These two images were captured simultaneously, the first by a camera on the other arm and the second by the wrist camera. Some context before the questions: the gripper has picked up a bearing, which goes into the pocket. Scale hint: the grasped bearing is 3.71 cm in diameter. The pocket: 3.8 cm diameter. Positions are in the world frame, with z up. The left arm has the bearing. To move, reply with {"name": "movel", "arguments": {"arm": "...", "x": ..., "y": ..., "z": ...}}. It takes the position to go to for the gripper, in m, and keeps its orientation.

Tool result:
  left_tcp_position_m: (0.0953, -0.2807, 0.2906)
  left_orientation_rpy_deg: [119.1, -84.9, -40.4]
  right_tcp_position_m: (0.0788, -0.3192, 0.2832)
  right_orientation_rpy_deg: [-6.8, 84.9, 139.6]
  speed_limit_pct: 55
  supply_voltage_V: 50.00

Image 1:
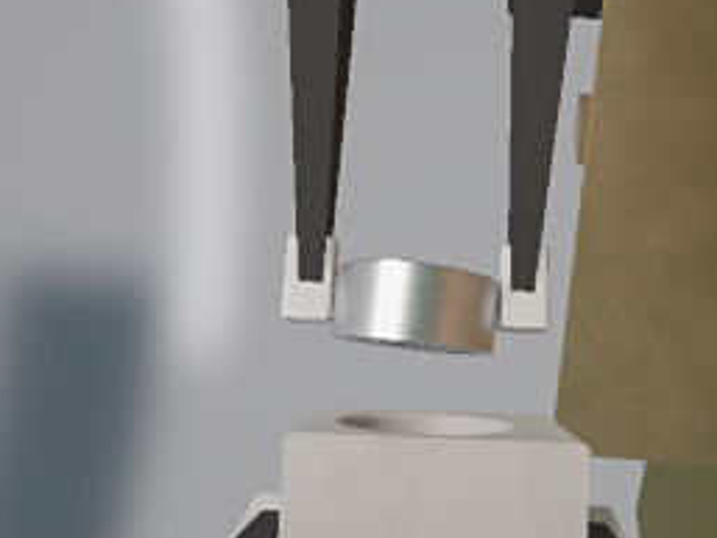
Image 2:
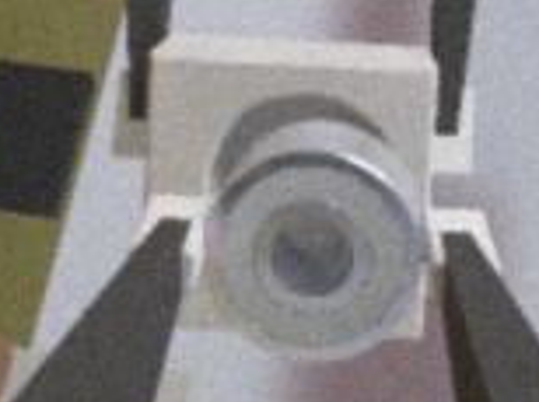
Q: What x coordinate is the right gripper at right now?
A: 0.0788
